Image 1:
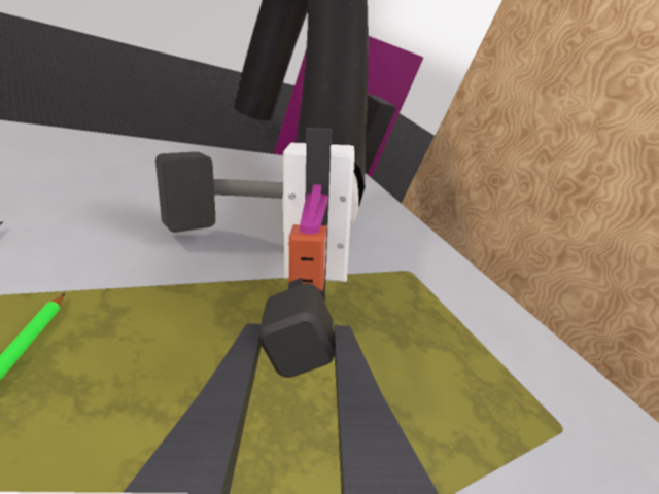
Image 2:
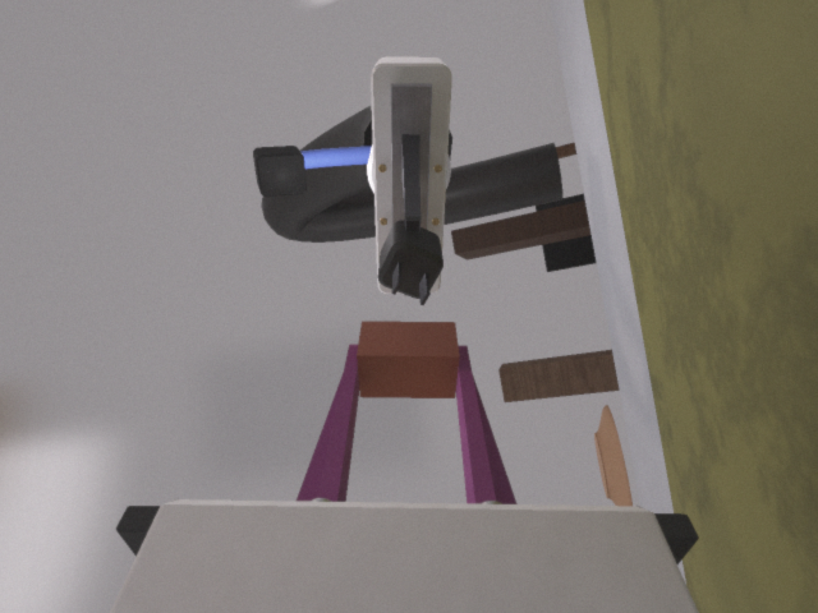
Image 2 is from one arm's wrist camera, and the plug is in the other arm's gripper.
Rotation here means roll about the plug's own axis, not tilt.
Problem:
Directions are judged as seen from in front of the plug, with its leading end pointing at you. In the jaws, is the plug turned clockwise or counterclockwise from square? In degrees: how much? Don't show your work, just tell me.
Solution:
24.4° clockwise
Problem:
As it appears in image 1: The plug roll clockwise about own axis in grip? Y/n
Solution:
no
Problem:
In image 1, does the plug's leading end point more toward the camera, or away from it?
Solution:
away
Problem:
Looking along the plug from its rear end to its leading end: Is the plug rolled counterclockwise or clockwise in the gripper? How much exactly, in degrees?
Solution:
24.4° counterclockwise
